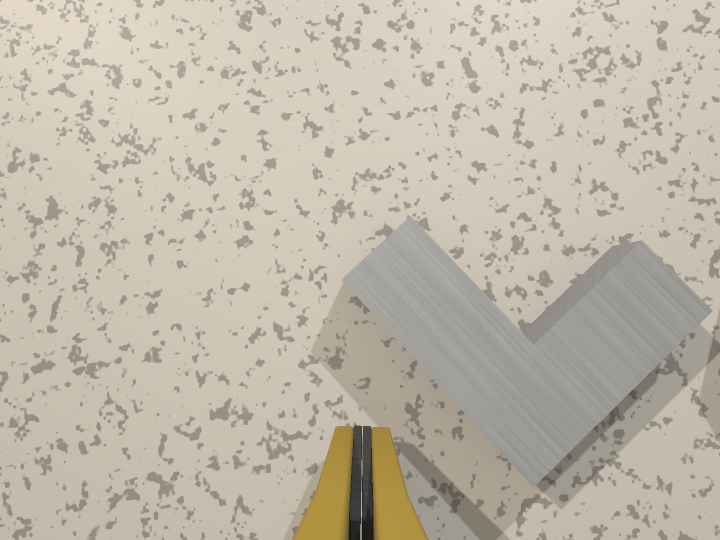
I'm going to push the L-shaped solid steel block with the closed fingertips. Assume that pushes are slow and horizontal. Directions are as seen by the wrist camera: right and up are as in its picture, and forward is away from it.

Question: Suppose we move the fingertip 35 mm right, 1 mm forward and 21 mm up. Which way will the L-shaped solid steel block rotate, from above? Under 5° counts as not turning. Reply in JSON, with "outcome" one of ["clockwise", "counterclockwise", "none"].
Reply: {"outcome": "none"}

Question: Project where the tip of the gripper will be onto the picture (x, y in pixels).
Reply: [475, 363]
